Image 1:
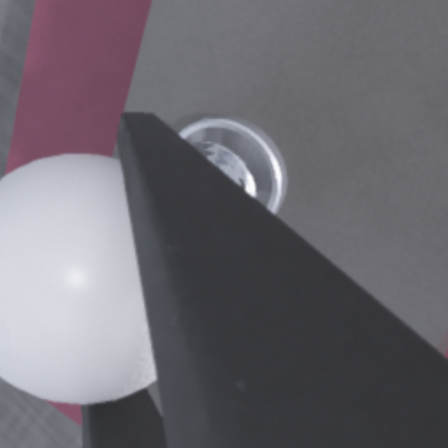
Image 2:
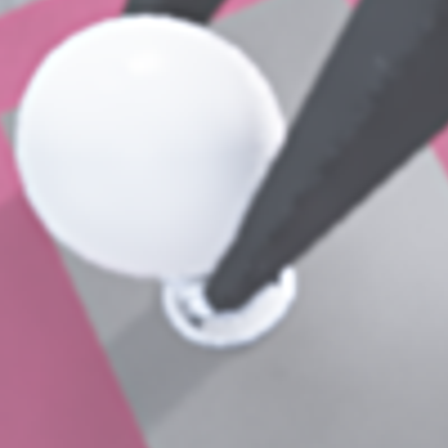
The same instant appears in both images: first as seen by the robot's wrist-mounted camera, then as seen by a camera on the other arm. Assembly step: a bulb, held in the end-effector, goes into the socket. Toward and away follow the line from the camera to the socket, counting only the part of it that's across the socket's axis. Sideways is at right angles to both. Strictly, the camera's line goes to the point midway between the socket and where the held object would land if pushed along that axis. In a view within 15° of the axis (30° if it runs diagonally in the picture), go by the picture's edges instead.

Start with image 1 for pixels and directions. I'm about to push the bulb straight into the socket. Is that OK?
Yes. It's lined up and straight, so push it straight in.
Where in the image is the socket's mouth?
(220, 177)
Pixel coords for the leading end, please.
(211, 186)
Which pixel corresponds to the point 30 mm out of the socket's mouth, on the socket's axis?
(119, 244)
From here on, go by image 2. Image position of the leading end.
(224, 276)
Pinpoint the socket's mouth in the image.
(227, 285)
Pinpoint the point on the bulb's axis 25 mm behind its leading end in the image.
(180, 196)
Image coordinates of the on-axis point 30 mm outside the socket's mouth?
(173, 189)
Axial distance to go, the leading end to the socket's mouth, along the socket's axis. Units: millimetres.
3 mm
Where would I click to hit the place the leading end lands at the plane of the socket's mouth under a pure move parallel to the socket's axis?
(229, 286)
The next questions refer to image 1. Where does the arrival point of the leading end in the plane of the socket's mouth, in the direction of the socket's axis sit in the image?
(221, 180)
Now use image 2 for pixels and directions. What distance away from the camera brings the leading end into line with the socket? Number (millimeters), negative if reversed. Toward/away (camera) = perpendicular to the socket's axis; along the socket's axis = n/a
0
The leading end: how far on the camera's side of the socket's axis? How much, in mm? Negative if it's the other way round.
0
